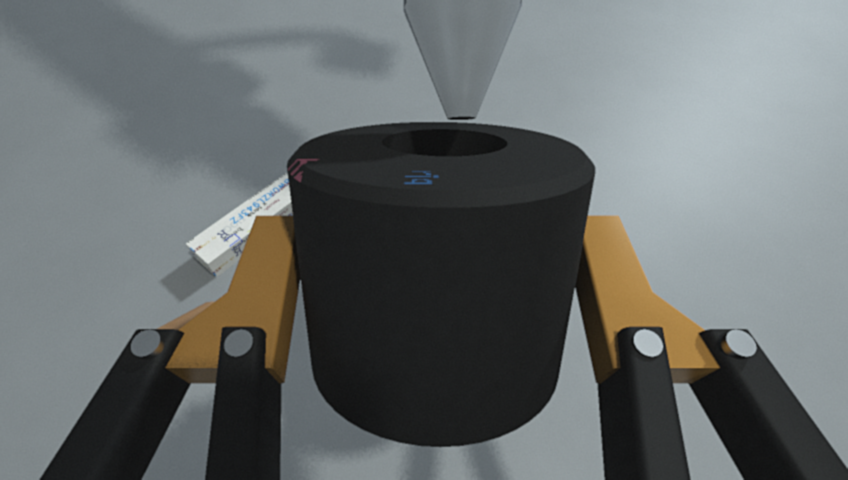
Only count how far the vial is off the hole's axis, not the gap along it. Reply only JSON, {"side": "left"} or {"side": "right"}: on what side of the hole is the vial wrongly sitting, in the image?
{"side": "right"}
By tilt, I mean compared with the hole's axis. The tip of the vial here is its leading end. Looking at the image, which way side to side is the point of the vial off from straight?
Right
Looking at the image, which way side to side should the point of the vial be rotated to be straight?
Left
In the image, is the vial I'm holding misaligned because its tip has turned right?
Yes
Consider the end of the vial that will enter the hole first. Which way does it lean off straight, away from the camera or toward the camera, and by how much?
Toward the camera, 16°
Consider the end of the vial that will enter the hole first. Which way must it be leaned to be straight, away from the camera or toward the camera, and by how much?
Away from the camera, 16°
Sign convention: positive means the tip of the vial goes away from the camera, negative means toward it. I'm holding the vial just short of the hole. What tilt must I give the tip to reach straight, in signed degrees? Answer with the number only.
16
